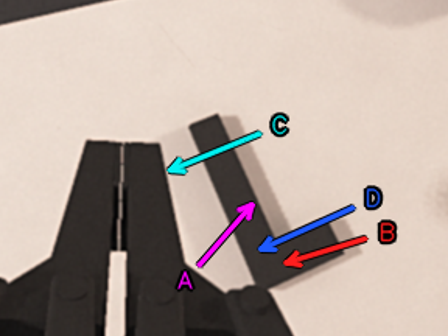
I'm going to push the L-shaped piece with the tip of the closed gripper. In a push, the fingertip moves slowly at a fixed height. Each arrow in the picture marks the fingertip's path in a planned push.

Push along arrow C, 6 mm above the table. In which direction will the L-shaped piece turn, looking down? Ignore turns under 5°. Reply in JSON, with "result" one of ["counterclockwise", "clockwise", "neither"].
{"result": "counterclockwise"}
